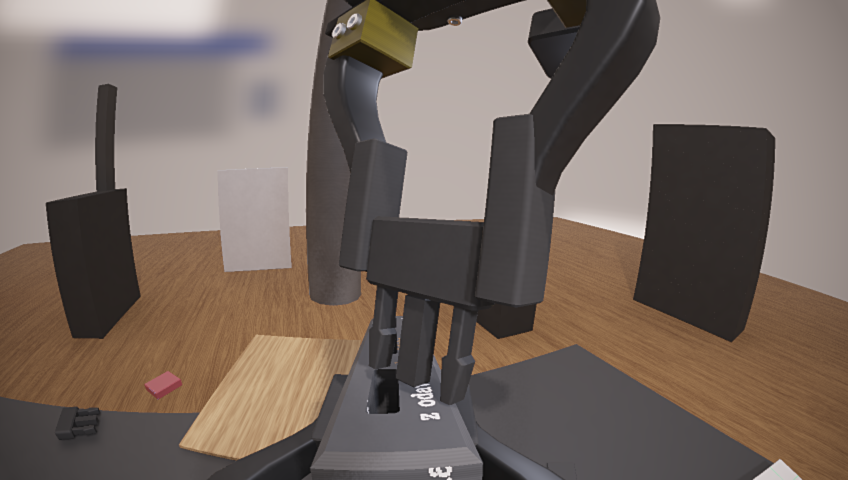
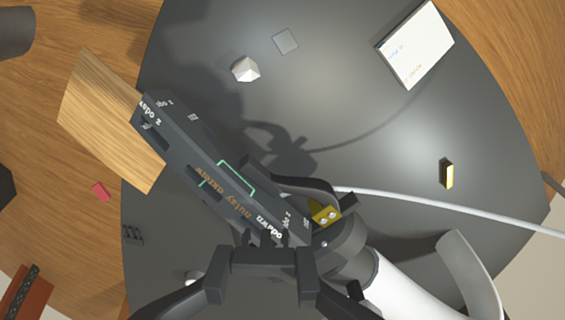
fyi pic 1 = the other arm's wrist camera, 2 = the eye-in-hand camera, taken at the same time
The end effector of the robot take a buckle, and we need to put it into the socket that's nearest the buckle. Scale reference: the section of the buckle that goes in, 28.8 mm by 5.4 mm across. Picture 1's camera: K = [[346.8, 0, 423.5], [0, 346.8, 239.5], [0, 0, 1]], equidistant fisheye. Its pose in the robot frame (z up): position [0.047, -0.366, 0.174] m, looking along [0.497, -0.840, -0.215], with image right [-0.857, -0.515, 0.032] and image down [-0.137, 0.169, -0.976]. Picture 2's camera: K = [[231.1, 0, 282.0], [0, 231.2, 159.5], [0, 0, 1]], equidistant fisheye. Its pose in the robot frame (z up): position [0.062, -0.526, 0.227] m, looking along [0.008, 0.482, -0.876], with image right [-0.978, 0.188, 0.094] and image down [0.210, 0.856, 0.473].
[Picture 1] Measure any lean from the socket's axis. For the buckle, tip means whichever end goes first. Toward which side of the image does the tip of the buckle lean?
Left

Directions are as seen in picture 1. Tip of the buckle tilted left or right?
Left

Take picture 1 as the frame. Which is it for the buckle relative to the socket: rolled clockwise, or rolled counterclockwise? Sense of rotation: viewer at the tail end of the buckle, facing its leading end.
Counterclockwise

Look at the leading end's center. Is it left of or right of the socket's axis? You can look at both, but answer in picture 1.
Right

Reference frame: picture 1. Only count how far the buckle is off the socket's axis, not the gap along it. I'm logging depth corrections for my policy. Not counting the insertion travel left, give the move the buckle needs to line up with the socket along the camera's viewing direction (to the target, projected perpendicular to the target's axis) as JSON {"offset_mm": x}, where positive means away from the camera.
{"offset_mm": 2.5}

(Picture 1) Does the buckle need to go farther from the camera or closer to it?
Farther from the camera, by 2.5 mm.

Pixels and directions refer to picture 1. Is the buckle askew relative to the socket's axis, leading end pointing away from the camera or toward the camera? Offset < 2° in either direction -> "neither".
Away

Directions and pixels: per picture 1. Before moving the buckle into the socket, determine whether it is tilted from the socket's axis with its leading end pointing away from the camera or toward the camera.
Away
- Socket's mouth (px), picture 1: (384, 387)
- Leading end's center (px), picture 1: (412, 381)
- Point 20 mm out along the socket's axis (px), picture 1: (380, 305)
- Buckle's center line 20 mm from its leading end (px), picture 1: (423, 297)
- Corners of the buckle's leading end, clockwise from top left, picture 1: (367, 365), (383, 362), (465, 398), (449, 405)
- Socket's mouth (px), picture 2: (257, 232)
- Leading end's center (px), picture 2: (266, 231)
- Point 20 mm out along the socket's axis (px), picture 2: (249, 252)
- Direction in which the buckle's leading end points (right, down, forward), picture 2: [-0.01, -0.26, 0.96]
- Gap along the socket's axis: 2.2 mm
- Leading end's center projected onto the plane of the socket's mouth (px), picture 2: (267, 229)
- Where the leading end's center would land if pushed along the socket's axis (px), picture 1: (412, 390)
